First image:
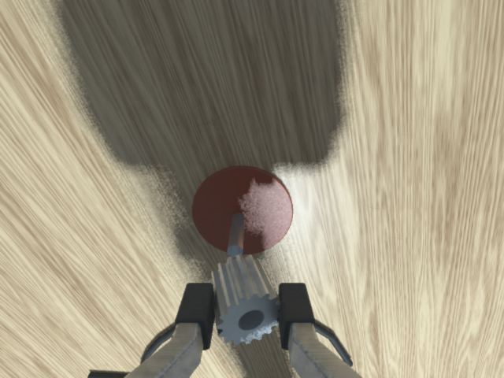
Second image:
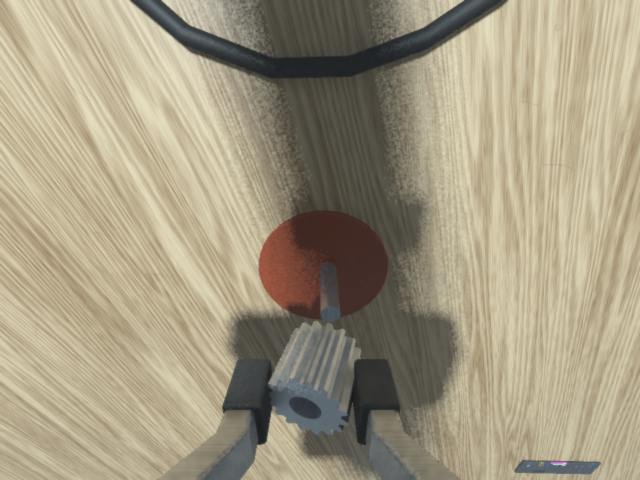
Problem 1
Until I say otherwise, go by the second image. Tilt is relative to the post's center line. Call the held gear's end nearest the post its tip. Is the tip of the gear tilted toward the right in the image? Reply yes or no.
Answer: yes

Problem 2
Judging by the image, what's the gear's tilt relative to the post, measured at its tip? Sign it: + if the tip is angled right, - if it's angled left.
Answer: 17°

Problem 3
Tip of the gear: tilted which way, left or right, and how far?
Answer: 17° to the right

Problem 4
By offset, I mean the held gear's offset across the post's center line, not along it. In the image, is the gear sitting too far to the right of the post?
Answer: No

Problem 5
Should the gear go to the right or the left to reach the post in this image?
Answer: The right

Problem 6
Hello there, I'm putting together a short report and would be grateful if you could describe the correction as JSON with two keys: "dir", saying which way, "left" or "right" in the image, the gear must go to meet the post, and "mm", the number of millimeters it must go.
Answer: {"dir": "right", "mm": 2.3}
